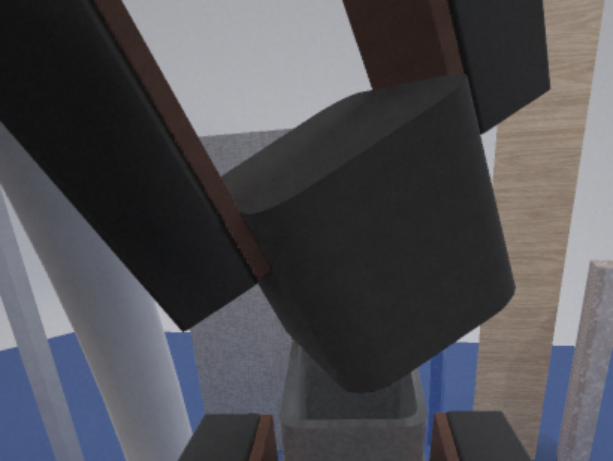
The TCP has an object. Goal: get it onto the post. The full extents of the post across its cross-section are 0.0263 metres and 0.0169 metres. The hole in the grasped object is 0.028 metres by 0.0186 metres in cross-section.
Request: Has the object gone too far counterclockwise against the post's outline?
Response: Yes
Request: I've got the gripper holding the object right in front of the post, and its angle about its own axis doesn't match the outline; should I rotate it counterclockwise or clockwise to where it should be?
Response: Rotate it 24° clockwise.
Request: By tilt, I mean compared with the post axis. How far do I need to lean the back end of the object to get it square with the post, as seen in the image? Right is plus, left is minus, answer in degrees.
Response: 24°
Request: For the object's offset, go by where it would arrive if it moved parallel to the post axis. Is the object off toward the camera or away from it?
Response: away
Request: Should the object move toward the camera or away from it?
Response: toward
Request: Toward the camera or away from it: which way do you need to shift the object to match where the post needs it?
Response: Toward
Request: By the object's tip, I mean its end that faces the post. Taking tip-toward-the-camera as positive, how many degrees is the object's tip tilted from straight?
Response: -3 degrees
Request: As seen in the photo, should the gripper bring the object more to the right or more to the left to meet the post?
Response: It should bring it more to the left.
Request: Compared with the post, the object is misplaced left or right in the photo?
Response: Right
